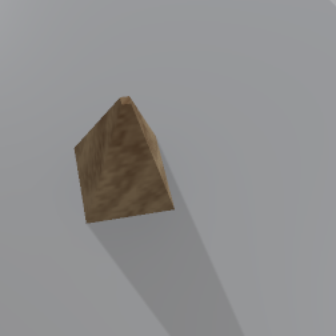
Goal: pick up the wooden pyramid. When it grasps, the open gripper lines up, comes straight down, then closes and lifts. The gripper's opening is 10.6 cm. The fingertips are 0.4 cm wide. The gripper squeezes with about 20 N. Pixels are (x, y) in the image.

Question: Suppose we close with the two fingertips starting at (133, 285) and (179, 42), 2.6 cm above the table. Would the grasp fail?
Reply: Yes
